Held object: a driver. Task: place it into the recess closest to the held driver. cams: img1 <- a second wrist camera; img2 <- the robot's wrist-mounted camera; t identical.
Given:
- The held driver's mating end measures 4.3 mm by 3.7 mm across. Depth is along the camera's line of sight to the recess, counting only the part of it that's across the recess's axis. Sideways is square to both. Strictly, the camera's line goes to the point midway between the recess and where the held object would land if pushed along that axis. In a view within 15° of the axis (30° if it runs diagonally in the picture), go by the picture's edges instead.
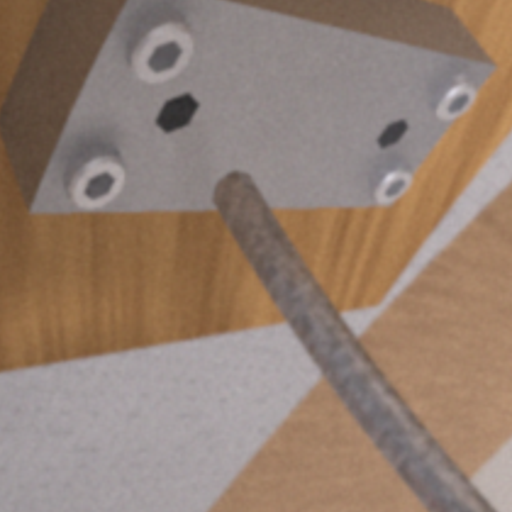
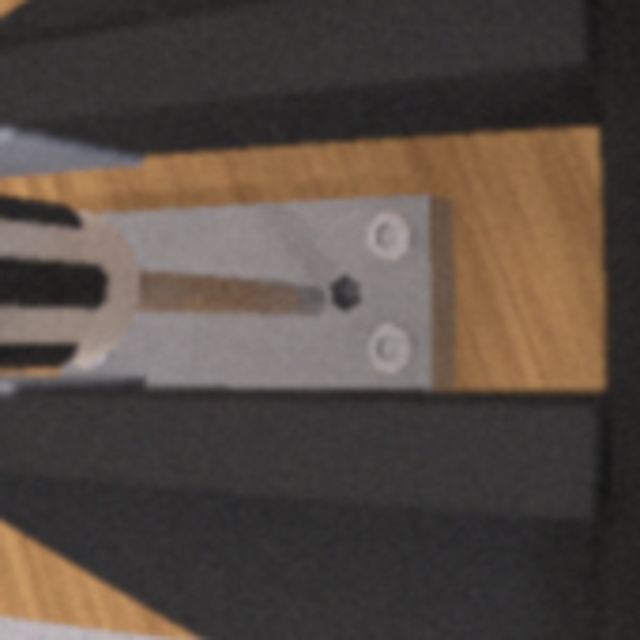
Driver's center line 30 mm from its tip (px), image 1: (416,456)
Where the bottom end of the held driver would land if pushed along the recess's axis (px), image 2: (342,302)
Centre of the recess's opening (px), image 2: (345,293)
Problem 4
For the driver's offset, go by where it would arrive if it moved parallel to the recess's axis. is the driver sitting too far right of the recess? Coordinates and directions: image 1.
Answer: yes
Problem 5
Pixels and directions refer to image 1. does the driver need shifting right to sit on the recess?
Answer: no
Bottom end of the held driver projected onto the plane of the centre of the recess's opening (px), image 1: (185,104)
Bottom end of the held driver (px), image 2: (314,300)
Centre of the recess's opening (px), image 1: (177,113)
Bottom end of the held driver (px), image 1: (229,184)
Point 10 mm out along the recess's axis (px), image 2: (318,291)
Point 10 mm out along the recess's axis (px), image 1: (219,191)
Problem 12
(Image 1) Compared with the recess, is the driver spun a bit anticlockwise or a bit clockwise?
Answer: anticlockwise
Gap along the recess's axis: 10.4 mm
